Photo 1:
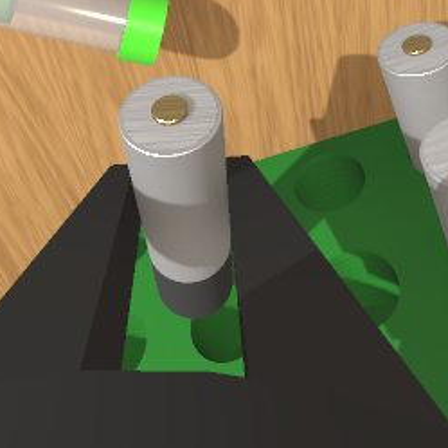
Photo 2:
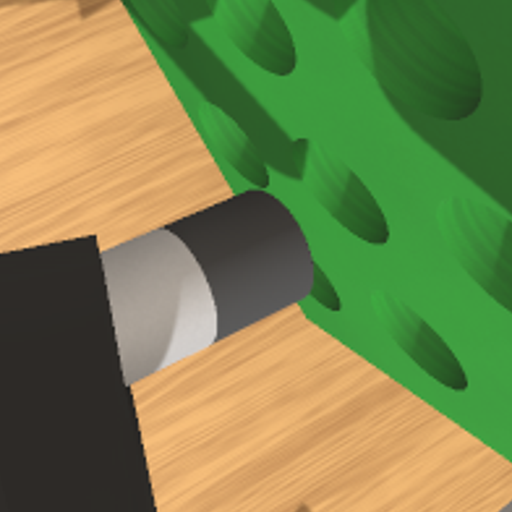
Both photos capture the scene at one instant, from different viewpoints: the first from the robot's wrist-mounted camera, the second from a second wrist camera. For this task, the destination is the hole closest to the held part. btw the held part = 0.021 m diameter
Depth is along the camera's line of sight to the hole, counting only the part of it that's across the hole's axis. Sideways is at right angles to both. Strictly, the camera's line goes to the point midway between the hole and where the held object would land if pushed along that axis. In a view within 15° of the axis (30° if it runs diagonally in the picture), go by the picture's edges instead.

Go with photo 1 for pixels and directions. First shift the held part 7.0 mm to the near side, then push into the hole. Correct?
Not yet. Swing the held part's tail end 13.0° left and 16.3° to the far side, pivoting on its leading end. Then make that move, and guide it straight in.
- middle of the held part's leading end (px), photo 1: (194, 280)
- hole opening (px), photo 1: (227, 320)
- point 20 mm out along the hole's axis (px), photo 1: (198, 281)
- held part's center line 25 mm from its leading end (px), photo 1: (187, 232)
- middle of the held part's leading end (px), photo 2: (274, 244)
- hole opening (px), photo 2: (338, 191)
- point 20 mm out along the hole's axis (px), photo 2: (250, 262)
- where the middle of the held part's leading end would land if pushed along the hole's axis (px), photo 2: (328, 200)
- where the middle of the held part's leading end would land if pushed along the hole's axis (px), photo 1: (213, 304)

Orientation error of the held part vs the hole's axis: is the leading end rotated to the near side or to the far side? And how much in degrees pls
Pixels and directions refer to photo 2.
17.0° to the far side

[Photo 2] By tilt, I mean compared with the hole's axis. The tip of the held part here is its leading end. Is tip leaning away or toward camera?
away
